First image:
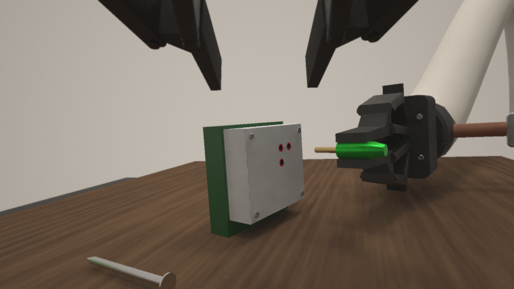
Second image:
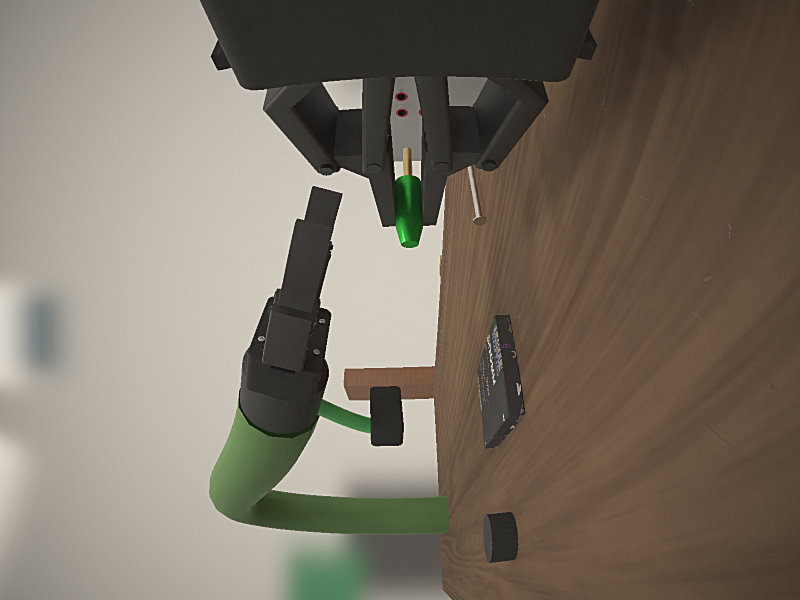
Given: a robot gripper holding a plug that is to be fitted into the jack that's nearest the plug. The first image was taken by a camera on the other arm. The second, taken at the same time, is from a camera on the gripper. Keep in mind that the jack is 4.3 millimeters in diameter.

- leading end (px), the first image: [315, 149]
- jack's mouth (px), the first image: [280, 147]
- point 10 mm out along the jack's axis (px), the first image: [292, 147]
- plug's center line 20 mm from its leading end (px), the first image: [342, 150]
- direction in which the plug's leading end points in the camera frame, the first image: [-0.76, 0.01, 0.66]
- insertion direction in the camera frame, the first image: [-0.79, 0.00, 0.62]
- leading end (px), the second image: [407, 149]
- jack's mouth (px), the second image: [402, 112]
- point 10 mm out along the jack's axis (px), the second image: [402, 126]
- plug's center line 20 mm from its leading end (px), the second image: [408, 185]
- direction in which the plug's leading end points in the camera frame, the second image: [-0.01, -0.96, 0.28]
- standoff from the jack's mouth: 0.0270 m
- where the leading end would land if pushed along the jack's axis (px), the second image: [405, 108]
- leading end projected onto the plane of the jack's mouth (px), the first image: [283, 149]
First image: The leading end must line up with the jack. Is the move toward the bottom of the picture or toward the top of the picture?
up
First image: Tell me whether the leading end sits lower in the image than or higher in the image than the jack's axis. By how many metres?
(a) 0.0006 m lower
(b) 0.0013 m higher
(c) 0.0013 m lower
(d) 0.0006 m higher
c
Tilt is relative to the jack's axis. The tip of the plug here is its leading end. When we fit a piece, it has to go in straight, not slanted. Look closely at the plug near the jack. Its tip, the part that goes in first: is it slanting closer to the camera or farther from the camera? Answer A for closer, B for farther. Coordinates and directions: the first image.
B
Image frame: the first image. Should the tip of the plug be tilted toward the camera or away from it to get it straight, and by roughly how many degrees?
Toward the camera, 3°
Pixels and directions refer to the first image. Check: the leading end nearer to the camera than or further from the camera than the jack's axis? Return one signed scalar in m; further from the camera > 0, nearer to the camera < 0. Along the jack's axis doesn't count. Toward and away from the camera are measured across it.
0.0031
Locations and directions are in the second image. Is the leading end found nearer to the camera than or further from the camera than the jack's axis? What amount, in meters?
nearer, 0.0029 m
